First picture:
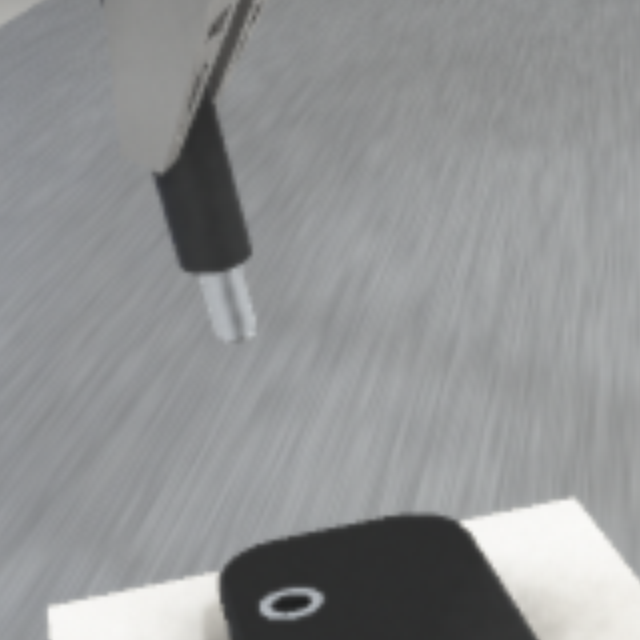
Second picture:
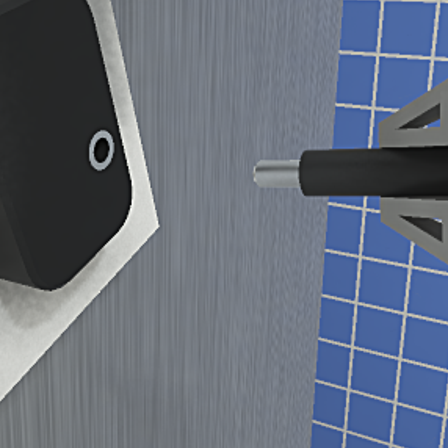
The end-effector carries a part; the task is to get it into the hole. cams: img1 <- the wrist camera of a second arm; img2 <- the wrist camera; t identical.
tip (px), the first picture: (237, 335)
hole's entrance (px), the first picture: (291, 603)
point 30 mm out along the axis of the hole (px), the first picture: (250, 406)
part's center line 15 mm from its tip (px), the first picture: (207, 227)
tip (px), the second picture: (257, 174)
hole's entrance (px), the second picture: (101, 150)
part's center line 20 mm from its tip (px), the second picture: (350, 172)
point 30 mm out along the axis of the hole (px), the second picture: (215, 167)
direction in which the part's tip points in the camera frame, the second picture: [-0.91, 0.01, 0.42]
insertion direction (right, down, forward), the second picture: [-0.90, -0.14, 0.40]
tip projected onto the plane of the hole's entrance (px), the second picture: (101, 150)
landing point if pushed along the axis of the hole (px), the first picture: (292, 603)

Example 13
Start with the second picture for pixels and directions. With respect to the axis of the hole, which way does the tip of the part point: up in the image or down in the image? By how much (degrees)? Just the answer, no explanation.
9° down

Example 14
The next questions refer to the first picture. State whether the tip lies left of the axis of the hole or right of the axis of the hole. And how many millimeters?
0.2 mm right

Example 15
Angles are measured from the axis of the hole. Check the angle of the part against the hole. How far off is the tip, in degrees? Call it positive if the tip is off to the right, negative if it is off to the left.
+4°
